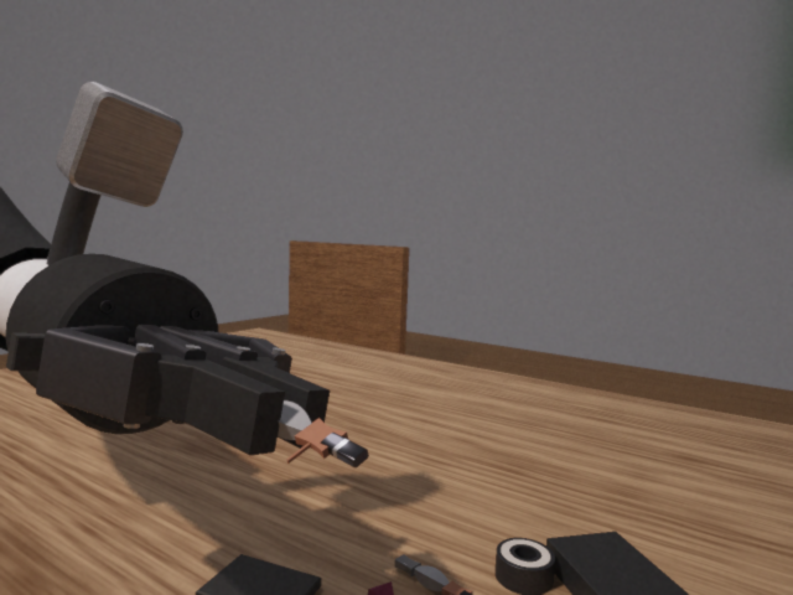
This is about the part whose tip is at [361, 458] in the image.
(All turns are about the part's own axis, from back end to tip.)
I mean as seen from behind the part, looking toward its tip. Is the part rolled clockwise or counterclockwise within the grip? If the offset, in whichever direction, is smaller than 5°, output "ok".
Clockwise
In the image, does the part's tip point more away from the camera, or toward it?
Toward
